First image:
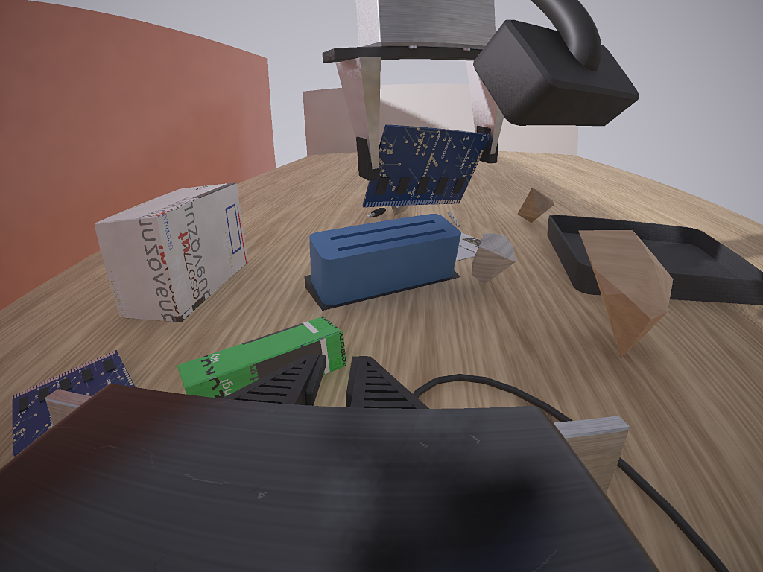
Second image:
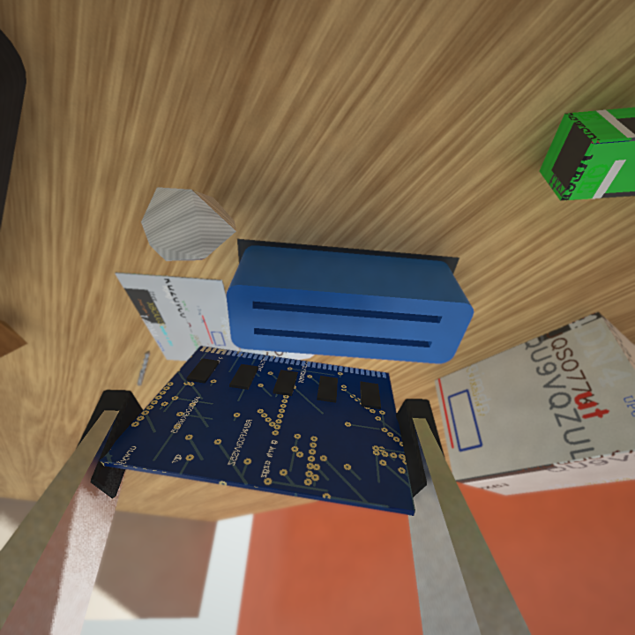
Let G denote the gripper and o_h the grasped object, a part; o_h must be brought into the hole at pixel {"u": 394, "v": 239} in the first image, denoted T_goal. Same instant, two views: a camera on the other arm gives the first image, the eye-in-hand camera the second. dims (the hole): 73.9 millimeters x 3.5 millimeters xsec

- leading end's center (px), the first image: (414, 204)
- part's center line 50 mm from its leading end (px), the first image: (439, 137)
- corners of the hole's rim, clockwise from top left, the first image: (336, 248), (443, 229), (446, 231), (339, 251)
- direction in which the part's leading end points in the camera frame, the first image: [-0.25, 0.65, 0.72]
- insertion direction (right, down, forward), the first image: [-0.07, 0.80, 0.60]
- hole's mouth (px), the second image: (347, 312)
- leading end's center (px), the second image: (293, 360)
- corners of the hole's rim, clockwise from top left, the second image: (252, 301), (442, 316), (439, 323), (252, 308)
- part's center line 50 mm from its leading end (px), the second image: (259, 468)
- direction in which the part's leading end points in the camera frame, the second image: [0.09, -0.40, 0.91]
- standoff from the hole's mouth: 15 mm
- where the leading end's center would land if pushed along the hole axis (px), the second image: (296, 334)
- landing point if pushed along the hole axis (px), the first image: (411, 224)
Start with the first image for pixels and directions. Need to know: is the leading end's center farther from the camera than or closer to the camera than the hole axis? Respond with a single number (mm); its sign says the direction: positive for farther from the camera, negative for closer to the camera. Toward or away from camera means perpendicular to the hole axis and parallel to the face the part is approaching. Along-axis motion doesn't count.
22
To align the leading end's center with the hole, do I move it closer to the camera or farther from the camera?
closer
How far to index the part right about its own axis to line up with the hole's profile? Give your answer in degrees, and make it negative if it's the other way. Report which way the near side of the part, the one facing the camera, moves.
1
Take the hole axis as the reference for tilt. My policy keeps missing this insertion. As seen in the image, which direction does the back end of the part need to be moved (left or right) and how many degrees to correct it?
Left, 12 degrees
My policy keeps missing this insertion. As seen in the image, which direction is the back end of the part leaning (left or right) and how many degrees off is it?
Right, 12 degrees
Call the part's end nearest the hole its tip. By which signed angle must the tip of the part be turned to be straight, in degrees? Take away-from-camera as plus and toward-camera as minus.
-10°
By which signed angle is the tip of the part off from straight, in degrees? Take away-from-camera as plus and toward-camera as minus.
+10°
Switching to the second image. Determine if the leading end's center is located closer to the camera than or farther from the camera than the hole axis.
farther
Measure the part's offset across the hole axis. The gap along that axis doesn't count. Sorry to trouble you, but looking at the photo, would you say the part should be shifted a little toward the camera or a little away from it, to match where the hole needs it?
toward
